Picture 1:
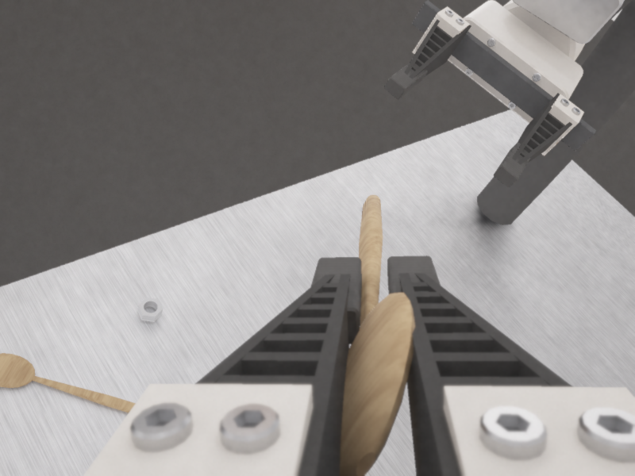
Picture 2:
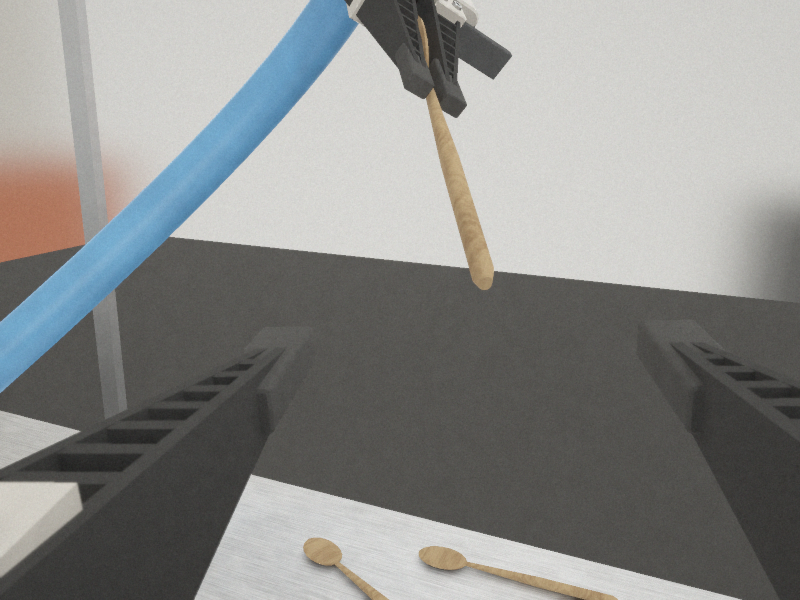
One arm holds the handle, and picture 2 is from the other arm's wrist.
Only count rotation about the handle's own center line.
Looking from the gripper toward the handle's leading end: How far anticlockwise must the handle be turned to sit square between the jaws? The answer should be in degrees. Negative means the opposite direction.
30
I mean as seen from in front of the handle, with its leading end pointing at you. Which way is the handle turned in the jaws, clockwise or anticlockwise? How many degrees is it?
anticlockwise, 30 degrees
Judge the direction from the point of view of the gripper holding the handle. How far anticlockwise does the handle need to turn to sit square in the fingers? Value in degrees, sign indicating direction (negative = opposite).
30
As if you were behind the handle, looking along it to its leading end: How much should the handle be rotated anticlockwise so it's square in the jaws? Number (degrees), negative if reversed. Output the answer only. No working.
30
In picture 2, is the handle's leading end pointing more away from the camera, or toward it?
toward
